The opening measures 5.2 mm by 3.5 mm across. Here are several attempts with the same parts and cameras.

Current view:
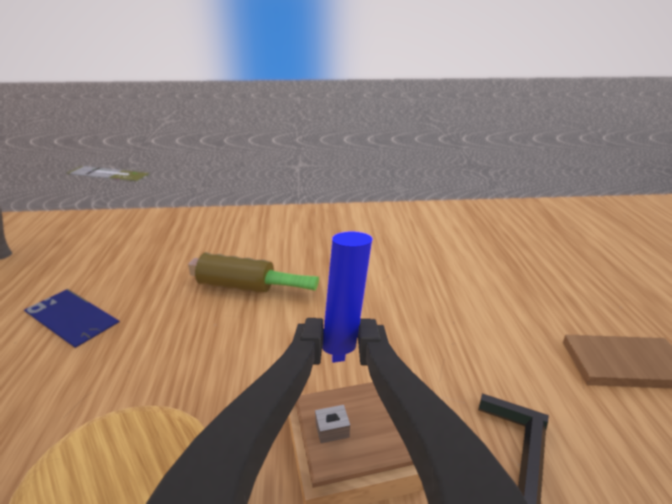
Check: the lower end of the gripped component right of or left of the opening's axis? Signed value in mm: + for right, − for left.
1.8
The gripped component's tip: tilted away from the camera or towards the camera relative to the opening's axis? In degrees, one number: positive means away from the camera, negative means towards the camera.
1

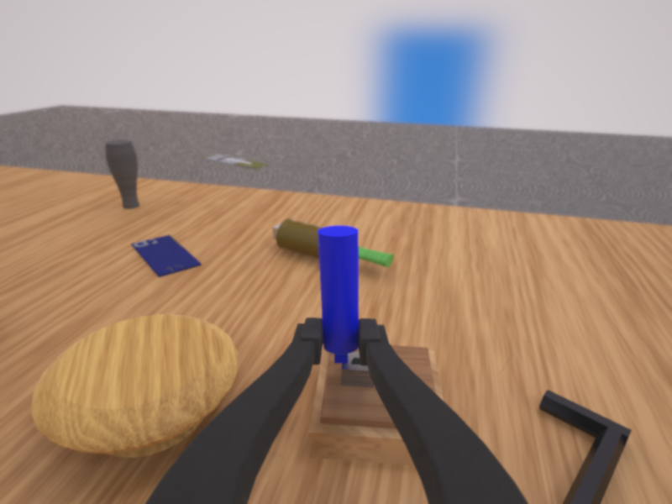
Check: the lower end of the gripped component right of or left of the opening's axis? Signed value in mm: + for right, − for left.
-5.9
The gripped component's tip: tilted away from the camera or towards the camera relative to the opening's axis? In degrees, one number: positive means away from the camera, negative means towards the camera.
1

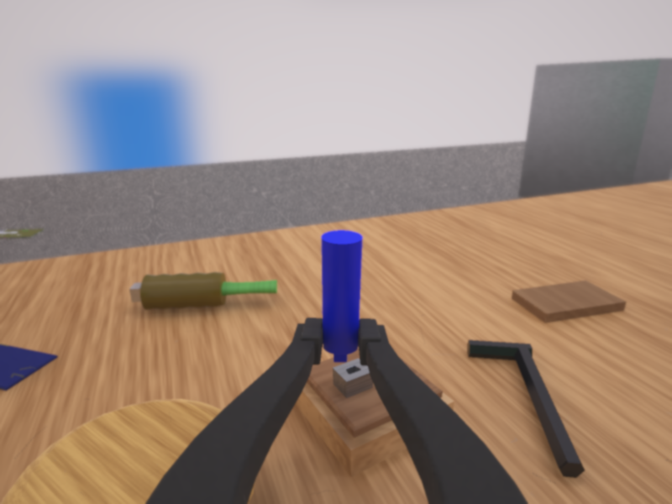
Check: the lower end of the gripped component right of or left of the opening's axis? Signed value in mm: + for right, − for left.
-4.3
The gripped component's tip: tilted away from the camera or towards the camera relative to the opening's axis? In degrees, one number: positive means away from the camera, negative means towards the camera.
10

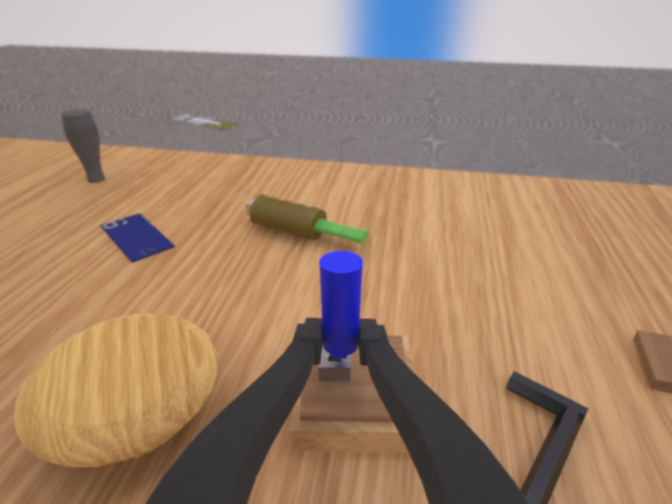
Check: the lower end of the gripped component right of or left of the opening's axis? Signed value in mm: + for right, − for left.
2.0
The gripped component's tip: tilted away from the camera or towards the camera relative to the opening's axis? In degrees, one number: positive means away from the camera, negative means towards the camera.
13

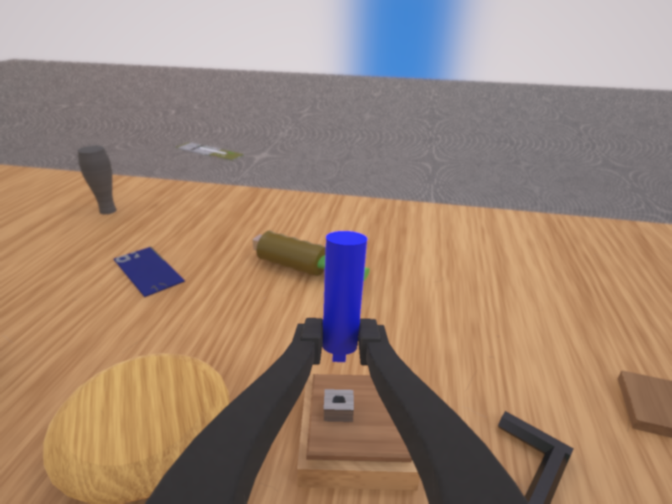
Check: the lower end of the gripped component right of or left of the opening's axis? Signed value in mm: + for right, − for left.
-0.3
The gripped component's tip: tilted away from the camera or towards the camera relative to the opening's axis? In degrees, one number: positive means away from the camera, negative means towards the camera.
0

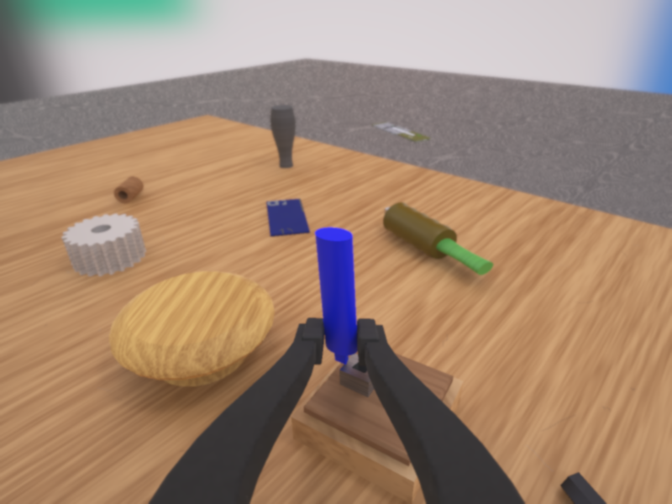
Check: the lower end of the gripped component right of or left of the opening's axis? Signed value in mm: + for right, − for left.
-6.2
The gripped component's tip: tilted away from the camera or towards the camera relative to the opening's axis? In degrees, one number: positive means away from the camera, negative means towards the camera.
-2

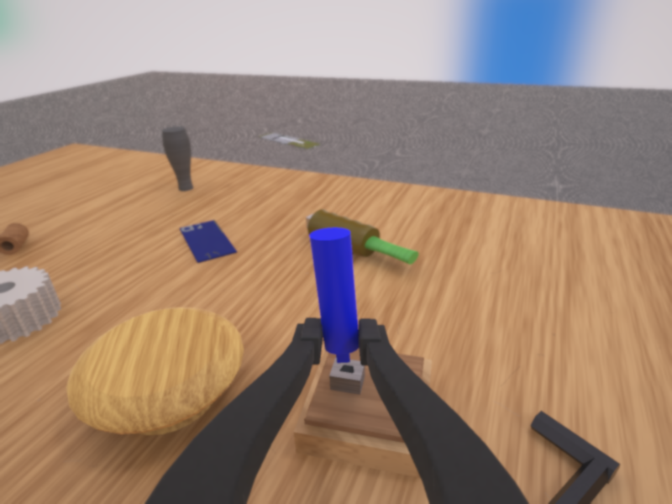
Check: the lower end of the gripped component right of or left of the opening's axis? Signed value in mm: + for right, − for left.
-1.3
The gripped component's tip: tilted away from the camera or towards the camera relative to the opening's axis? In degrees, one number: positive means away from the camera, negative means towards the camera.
-2

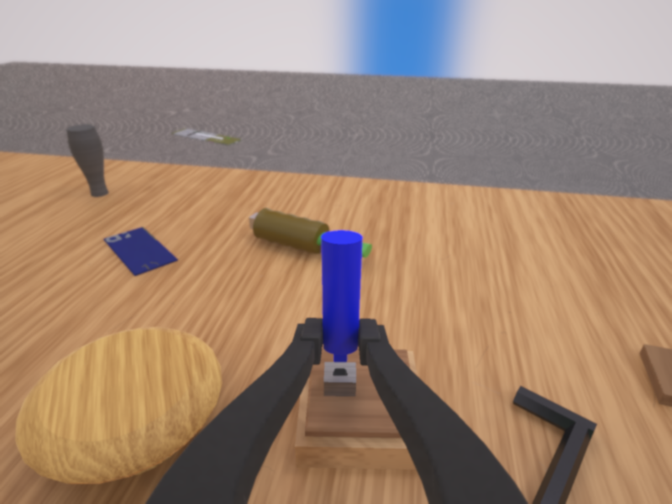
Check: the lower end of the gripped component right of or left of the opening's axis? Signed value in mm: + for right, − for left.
0.0
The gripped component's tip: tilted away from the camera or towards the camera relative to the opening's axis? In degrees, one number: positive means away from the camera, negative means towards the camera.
0
